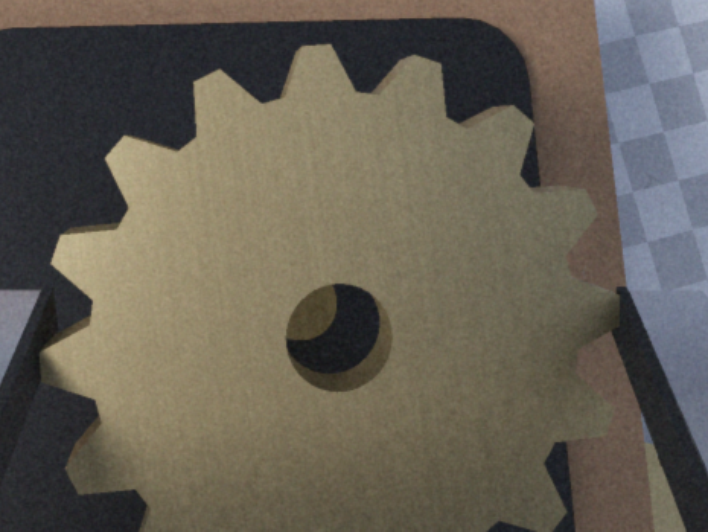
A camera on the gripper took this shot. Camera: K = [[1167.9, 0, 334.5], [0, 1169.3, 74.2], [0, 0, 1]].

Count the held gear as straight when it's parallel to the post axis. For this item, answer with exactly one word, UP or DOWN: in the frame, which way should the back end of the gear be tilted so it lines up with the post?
UP

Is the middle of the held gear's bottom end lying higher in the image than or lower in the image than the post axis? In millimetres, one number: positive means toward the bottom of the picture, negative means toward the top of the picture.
2.2

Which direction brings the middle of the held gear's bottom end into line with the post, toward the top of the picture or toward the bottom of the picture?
up

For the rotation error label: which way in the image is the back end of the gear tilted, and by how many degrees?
Left, 4.0°

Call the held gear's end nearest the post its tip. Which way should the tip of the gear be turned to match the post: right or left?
Left
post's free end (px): [301, 303]
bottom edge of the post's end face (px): [301, 340]
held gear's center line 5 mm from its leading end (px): [335, 332]
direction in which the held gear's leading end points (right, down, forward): [-0.11, 0.04, 0.99]

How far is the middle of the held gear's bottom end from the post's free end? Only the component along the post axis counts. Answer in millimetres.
Unclear when looking along the axis: roughly 15 to 30 mm. A look from the side would settle it.
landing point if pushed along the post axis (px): [289, 322]
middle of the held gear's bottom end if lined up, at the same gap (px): [345, 300]
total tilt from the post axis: 9.9 degrees
